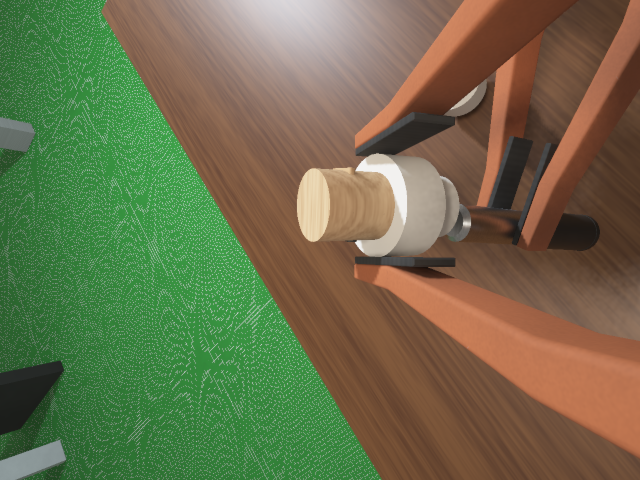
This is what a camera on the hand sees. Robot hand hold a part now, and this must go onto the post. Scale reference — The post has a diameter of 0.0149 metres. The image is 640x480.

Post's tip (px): [452, 222]
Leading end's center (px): [436, 206]
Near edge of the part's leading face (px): [459, 208]
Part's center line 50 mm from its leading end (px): [319, 205]
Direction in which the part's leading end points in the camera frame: [0.88, -0.03, 0.47]

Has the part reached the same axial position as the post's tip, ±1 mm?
No
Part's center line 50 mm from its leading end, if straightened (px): [321, 194]
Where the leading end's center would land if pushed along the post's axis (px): [454, 208]

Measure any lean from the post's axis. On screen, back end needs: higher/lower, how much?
Higher, 4°
